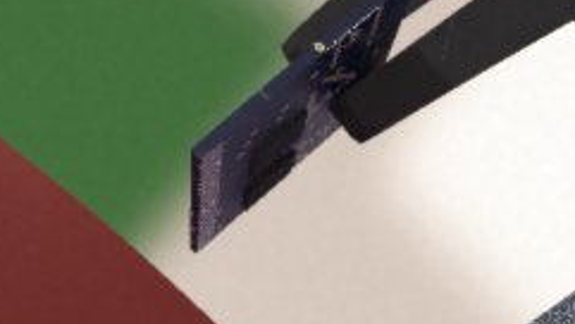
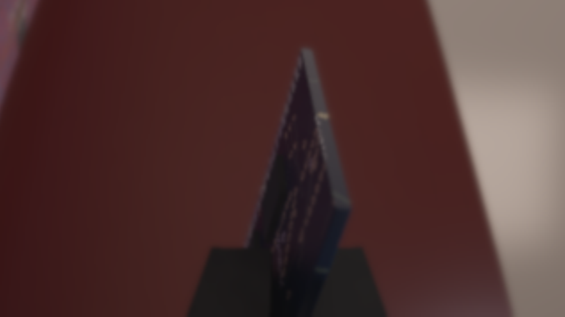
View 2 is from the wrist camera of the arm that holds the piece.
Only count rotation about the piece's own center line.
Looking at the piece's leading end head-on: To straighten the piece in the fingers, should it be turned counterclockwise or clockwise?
clockwise
